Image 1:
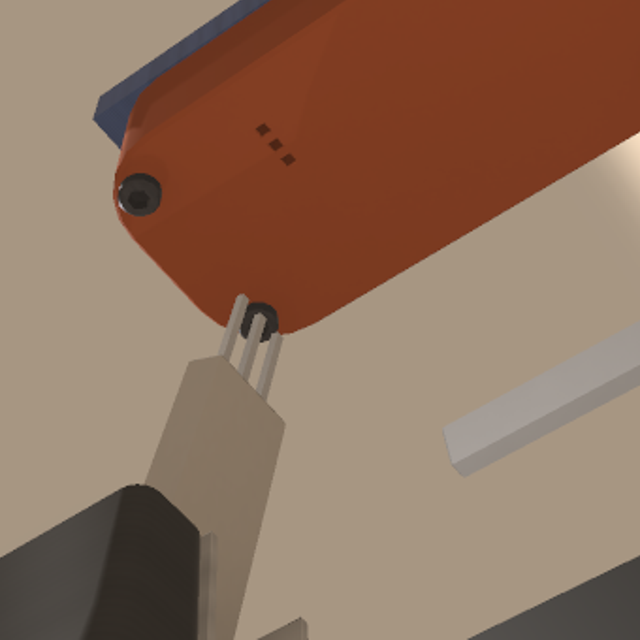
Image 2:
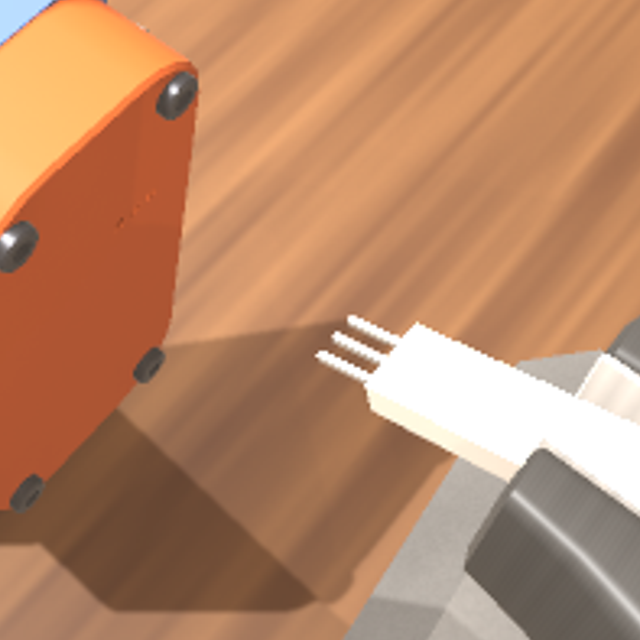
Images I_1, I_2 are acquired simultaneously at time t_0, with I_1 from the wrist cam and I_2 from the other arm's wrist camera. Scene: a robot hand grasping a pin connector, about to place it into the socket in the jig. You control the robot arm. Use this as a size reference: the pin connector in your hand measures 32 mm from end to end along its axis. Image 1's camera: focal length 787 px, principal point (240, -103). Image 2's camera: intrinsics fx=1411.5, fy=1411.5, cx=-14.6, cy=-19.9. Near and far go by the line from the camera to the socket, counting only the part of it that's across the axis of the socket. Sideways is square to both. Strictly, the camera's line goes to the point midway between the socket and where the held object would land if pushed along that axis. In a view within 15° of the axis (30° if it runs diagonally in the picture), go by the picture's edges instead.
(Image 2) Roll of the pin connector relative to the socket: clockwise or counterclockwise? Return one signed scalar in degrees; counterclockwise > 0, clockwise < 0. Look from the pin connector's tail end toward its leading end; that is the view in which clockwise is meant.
0

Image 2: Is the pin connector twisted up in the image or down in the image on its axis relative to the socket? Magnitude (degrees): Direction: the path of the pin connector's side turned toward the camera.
0°

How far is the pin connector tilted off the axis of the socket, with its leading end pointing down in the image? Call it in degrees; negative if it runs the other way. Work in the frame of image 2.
10

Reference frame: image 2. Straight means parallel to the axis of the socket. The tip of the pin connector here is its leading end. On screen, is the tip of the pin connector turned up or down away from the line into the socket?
down

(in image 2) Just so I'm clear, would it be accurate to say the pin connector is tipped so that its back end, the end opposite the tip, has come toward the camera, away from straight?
Yes

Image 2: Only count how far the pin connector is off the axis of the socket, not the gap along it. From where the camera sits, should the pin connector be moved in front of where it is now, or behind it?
behind
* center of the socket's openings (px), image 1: (275, 145)
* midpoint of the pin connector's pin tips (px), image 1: (260, 316)
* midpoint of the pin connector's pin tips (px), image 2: (334, 337)
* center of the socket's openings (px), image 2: (135, 209)
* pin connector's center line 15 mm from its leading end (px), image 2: (472, 405)
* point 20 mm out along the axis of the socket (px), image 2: (286, 325)
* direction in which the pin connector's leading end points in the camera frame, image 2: [-0.66, -0.23, 0.71]
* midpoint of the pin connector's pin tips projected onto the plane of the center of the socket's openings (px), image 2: (142, 192)
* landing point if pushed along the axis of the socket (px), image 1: (255, 149)

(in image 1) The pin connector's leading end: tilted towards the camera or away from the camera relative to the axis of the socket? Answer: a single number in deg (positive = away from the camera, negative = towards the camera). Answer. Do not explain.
-12

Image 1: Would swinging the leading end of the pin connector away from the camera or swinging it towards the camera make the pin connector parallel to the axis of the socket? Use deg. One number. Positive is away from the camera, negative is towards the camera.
12
